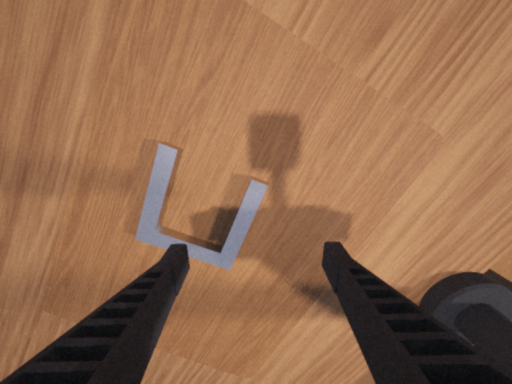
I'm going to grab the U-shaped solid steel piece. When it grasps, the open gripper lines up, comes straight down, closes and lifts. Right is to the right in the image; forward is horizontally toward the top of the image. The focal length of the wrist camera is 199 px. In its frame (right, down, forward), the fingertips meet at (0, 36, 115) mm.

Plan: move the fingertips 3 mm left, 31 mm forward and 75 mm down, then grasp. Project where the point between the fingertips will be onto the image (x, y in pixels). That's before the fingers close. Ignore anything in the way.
(251, 172)

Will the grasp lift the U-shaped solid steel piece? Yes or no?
No
